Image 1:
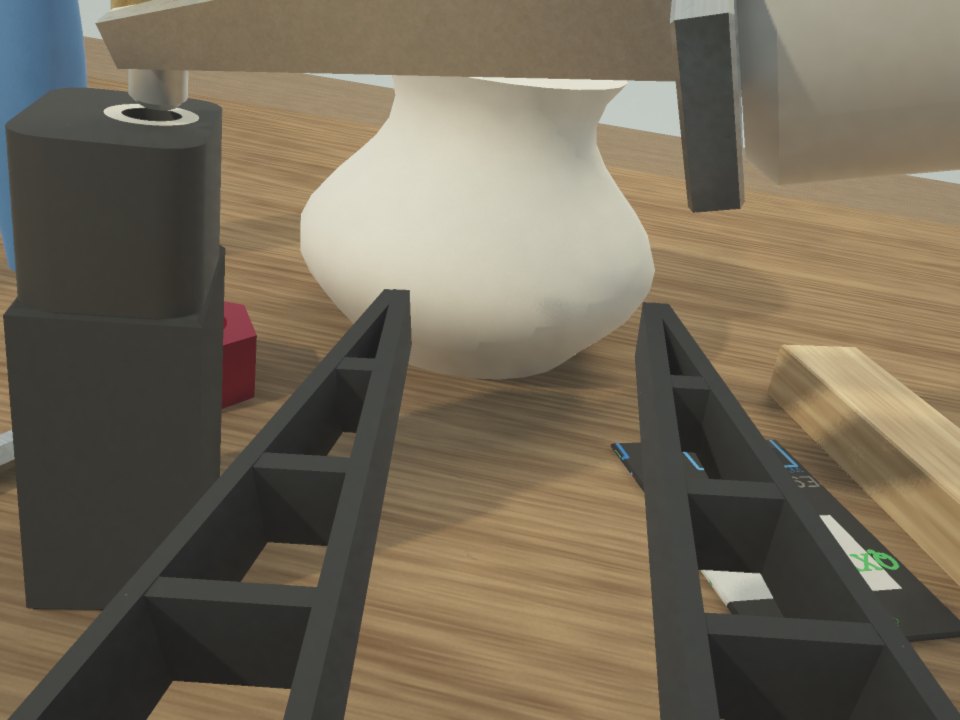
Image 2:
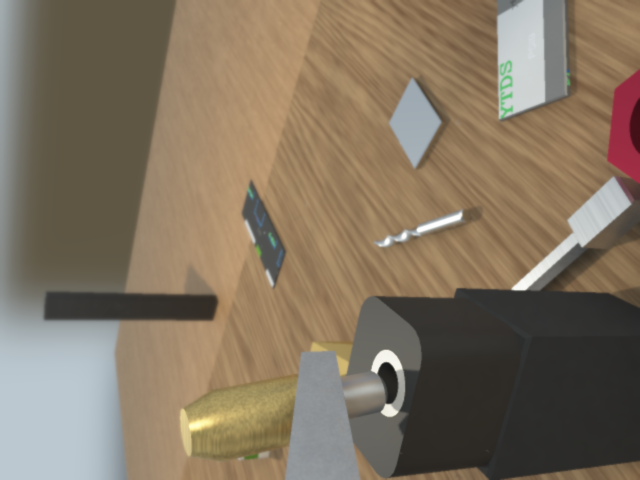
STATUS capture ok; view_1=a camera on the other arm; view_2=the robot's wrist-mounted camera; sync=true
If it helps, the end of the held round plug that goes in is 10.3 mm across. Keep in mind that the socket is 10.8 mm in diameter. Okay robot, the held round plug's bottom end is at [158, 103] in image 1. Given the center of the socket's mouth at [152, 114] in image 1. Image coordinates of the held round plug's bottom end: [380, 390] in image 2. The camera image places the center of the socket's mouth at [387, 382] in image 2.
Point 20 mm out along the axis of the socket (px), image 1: [151, 0]
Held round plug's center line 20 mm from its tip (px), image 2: [308, 405]
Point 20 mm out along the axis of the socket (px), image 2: [316, 386]
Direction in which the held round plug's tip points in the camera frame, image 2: [0.90, -0.09, 0.42]
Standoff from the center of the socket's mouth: 0.25 cm
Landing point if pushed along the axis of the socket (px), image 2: [388, 389]
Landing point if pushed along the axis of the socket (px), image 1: [158, 116]
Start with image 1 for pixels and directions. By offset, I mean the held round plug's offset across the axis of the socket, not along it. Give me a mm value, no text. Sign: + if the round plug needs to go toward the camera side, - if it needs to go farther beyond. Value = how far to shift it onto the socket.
-1.5
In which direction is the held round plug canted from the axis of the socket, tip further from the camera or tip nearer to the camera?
Further
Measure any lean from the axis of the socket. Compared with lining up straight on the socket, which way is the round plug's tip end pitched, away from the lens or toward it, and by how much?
Away from the lens, 8°
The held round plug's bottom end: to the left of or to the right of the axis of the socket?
Right
